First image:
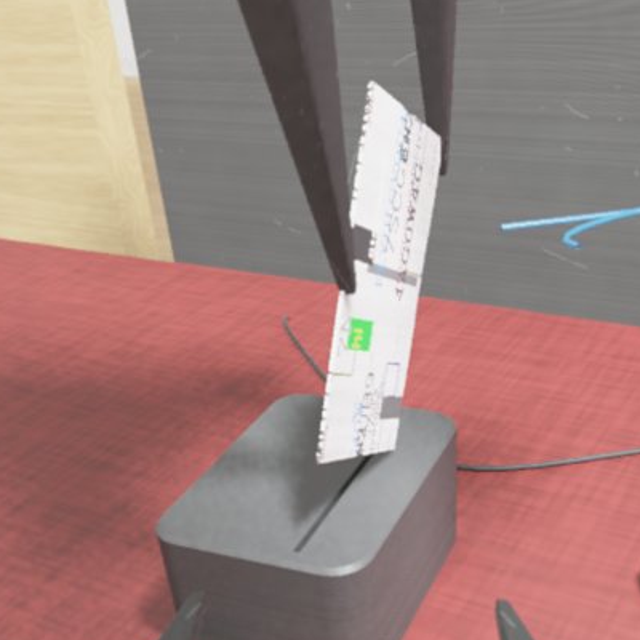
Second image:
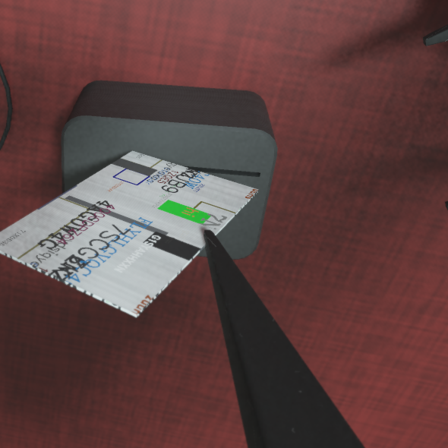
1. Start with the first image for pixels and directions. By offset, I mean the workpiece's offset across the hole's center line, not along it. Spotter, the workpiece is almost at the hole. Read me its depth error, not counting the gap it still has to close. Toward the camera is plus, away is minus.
+2.4 mm

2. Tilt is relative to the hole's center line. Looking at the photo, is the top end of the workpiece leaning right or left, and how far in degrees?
Right, 13°

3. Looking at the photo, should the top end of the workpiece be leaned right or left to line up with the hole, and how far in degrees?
Left, 13°

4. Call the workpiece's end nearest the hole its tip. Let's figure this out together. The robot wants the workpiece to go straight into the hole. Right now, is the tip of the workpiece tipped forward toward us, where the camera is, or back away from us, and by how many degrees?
Forward toward us, 23 degrees.

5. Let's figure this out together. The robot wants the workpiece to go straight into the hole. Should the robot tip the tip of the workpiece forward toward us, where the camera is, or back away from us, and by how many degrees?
Back away from us, 23 degrees.

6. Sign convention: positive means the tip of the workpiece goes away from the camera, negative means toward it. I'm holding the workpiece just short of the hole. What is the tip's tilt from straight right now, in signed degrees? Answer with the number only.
-23

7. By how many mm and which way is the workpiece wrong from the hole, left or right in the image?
6.6 mm right

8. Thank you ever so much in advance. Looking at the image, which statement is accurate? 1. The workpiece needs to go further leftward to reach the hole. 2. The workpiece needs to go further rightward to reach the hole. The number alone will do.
1

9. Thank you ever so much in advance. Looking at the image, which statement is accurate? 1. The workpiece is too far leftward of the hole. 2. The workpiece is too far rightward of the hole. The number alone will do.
2
